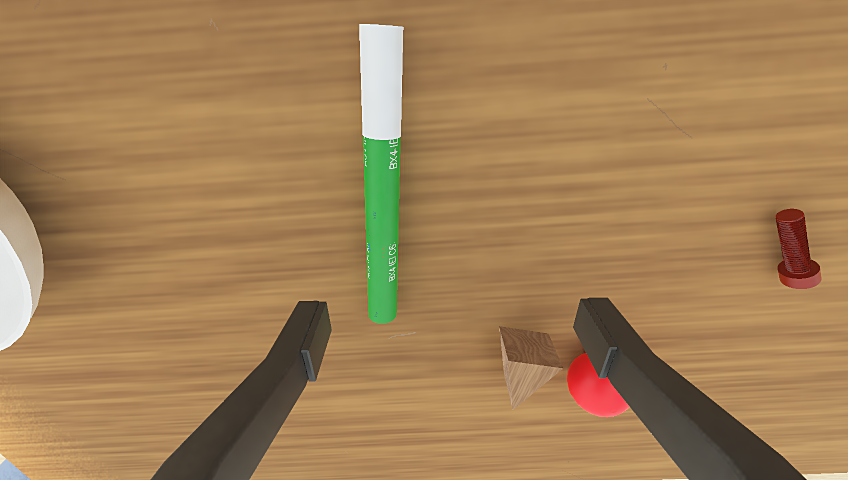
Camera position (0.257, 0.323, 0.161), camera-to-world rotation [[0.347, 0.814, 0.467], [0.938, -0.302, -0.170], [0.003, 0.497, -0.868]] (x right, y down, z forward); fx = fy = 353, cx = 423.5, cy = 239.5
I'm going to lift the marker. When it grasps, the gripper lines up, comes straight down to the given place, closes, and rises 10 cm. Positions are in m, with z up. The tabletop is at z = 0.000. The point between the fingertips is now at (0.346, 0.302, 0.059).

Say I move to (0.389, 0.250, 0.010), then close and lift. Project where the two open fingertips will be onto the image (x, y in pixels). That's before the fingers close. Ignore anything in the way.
(303, 334) and (464, 332)

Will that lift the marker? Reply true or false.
false

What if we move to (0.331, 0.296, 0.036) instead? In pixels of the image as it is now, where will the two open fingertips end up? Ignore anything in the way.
(311, 255) and (535, 252)

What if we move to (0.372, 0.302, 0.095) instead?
(342, 445) and (628, 443)

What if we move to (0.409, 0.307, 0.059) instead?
(403, 411) and (605, 409)
